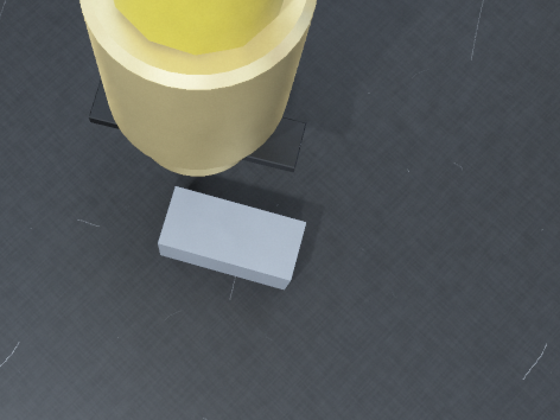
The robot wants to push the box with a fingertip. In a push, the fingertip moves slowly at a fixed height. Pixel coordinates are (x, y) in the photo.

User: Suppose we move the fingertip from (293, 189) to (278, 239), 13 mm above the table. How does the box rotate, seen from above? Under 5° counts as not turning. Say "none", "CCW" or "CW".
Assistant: CW

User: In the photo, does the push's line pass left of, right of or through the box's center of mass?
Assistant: Right of it

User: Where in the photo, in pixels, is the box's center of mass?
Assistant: (231, 239)

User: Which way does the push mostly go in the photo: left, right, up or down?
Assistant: down
